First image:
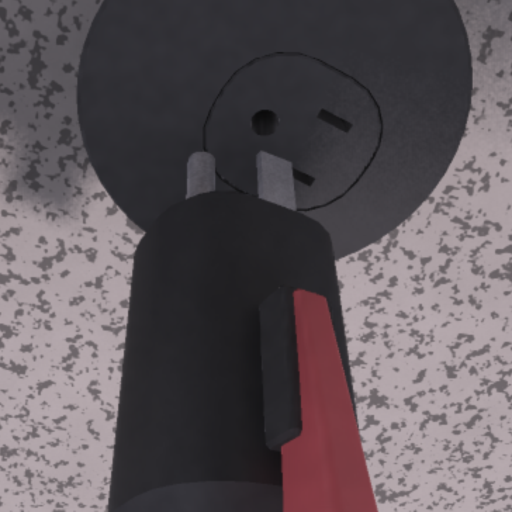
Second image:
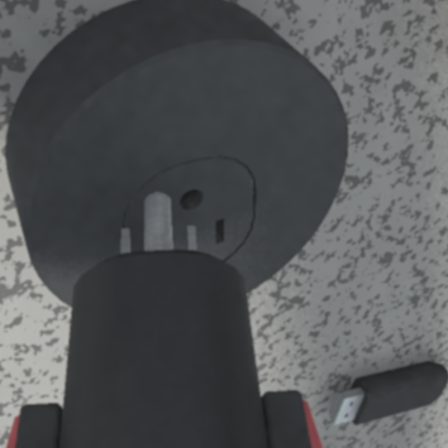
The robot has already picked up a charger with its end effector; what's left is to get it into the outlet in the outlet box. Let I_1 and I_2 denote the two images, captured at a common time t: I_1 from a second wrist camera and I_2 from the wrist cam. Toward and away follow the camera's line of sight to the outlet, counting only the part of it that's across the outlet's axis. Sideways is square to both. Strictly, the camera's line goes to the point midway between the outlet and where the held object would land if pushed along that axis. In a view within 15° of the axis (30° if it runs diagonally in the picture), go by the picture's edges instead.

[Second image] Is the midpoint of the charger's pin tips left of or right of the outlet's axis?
Left
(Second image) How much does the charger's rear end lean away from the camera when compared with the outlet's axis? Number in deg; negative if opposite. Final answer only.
3
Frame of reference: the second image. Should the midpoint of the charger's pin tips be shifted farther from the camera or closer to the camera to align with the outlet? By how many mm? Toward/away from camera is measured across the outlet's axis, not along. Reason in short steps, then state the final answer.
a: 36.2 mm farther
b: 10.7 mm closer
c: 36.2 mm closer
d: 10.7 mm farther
The second image: tip at [158, 219], outlet at [192, 221]
The first image: tip at [230, 169], outlet at [292, 136]
Let g be the gap along the axis, d the offset away from the second image's camera, and s the offset to the right in the second image
s ≈ -5.7 mm
In the second image it looks -3.7 mm out along the axis: 0.72 g + 0.69 d + 0.02 s = -3.7
In the first image it looks -12.1 mm across the axis (right is positive): 0.9 d + 0.43 s = -12.1
Solving: g = 5.3 mm, d = -10.7 mm
Final answer: d
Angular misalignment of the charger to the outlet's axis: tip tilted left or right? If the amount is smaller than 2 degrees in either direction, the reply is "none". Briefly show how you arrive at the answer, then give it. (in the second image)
Tip at [158, 219]
30 mm back along its center line: [161, 370]
If it were straight, that would be at [221, 340]
The difference has a component of 67.7 px left
At about 6.49 px/mm, that's 67.7 / 6.49 = 10.4 mm
Its rear end leans asin(10.4 / 30) = 20° that way, so its tip points right
Final answer: Right
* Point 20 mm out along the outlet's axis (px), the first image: [306, 189]
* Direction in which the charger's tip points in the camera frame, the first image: [0.01, -0.75, 0.66]
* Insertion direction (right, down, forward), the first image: [0.01, -0.47, 0.88]
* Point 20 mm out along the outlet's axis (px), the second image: [232, 289]
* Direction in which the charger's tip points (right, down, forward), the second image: [-0.06, -0.64, 0.76]
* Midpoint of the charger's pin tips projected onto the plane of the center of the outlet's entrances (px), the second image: [149, 202]
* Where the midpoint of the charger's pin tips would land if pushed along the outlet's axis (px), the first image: [230, 156]
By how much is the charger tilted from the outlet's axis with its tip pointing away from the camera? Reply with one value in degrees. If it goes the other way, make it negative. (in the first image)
-20
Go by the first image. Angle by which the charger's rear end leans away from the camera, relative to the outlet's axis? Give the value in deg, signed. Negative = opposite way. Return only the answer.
20
